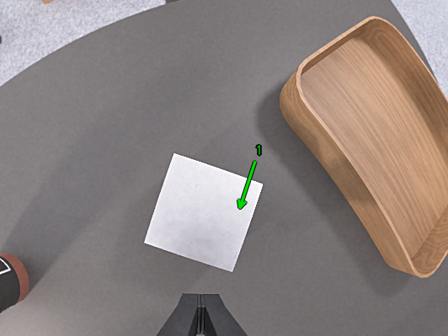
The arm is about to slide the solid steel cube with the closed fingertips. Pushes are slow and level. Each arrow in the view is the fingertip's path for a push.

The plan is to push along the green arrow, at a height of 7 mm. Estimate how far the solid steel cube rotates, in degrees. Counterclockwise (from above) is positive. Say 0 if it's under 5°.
-26
